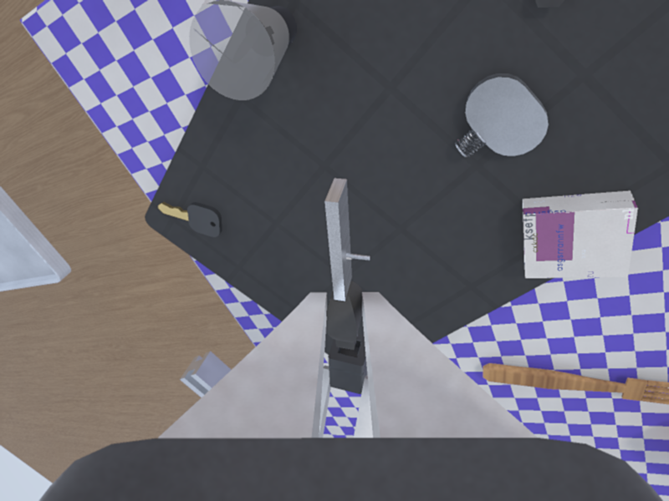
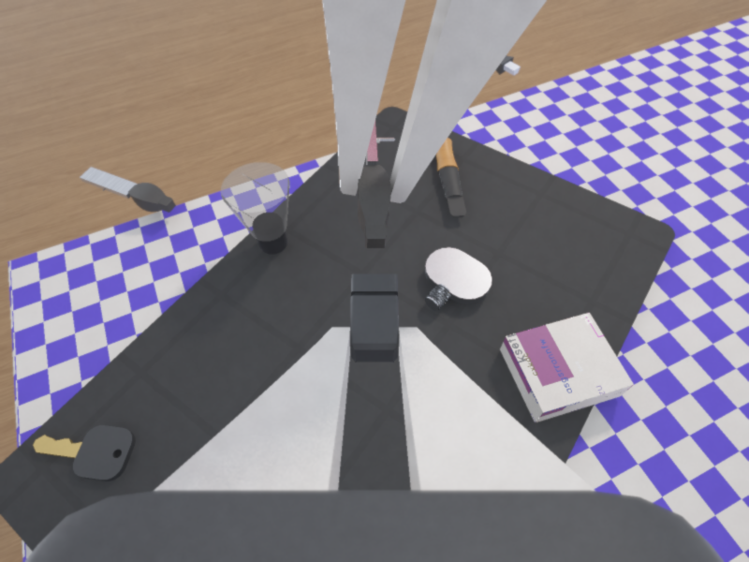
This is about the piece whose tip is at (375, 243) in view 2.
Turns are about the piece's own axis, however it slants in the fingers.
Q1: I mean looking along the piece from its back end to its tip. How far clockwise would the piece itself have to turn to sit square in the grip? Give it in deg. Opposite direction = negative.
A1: -13.0
